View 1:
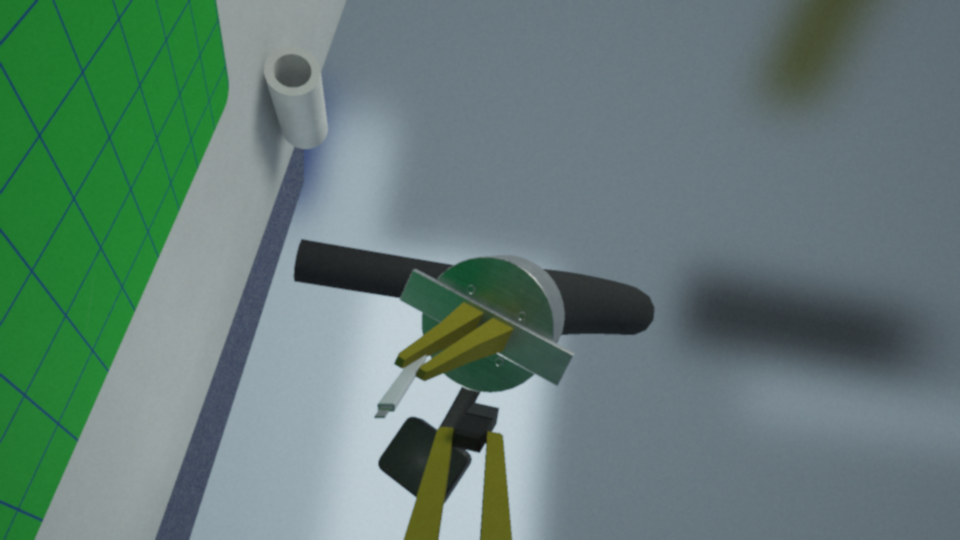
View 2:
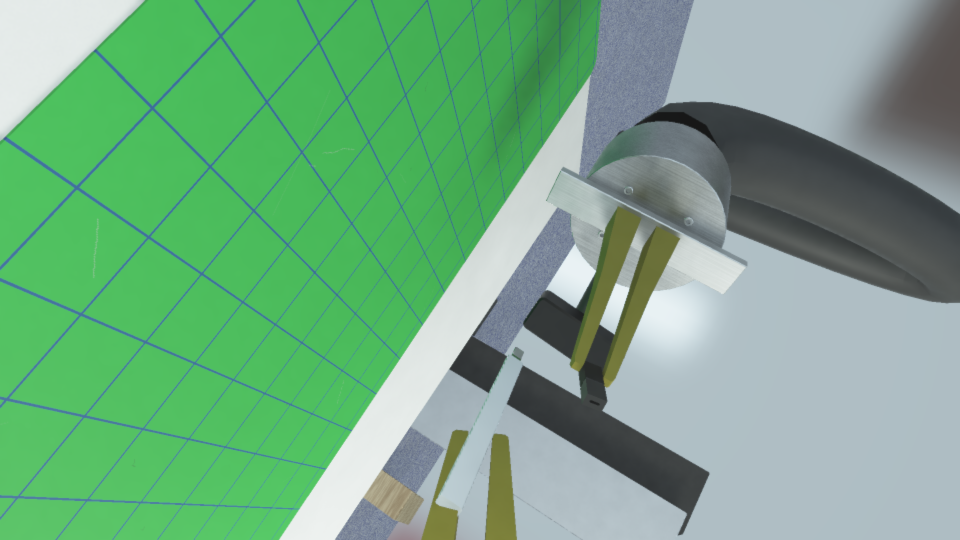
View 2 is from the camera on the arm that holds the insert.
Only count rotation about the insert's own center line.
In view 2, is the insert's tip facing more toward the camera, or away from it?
Away
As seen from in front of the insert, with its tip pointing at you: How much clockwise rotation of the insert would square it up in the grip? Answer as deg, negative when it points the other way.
26
